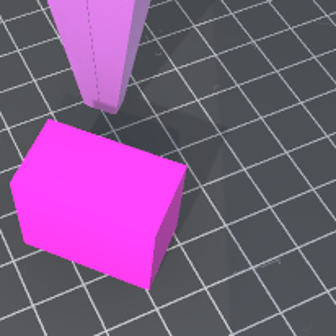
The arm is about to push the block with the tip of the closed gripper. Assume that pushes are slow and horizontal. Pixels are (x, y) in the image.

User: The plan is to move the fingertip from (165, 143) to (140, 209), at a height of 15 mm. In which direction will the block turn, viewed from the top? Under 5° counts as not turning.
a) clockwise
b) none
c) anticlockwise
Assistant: a
